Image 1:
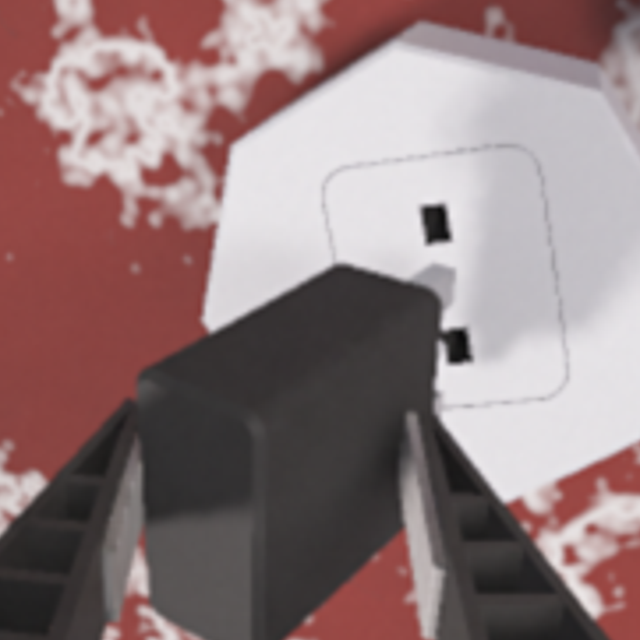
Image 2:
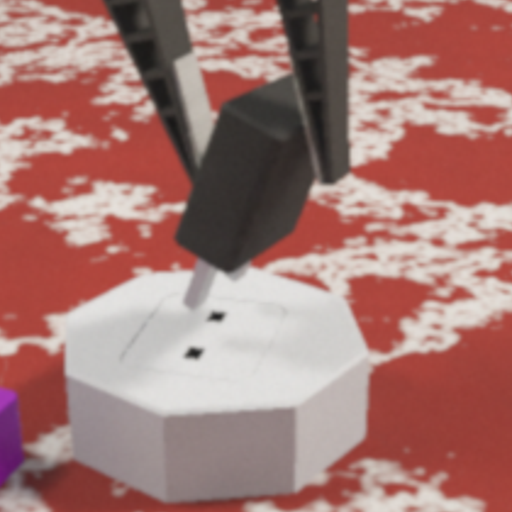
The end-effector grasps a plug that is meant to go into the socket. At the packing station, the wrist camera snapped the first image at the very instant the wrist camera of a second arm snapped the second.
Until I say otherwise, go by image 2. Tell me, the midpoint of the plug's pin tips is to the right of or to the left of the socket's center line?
right
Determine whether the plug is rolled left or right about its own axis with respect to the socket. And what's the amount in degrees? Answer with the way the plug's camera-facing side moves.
15° left
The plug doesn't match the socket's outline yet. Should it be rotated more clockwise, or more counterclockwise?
It should be rotated more counterclockwise.
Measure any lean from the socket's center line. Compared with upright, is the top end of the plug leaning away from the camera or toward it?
toward
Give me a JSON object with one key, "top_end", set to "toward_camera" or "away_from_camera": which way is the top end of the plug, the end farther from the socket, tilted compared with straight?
{"top_end": "toward_camera"}
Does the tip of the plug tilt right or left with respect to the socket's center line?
left
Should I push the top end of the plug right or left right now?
Left
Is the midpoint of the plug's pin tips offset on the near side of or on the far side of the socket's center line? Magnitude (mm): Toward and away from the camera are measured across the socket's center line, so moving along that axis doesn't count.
5 mm to the far side
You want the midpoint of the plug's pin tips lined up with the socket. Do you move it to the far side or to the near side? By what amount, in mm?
5 mm to the near side
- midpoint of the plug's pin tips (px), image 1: (439, 345)
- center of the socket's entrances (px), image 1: (447, 286)
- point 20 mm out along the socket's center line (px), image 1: (429, 334)
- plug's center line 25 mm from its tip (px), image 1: (354, 410)
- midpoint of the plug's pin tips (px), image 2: (214, 290)
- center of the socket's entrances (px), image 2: (205, 334)
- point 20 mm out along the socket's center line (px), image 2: (204, 267)
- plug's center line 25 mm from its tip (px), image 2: (243, 215)
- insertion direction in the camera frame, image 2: [0.00, 0.89, 0.45]
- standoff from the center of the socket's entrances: 11 mm
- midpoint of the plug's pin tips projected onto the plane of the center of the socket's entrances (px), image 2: (214, 324)
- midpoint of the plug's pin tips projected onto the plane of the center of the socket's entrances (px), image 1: (448, 319)
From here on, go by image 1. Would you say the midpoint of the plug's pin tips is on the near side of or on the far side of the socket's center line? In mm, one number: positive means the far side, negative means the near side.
6
